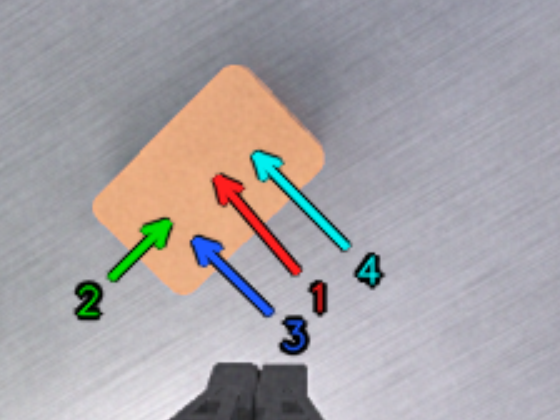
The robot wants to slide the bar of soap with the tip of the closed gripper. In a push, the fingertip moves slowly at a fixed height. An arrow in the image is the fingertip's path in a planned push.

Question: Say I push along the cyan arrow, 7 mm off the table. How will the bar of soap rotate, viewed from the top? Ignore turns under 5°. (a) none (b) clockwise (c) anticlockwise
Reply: c
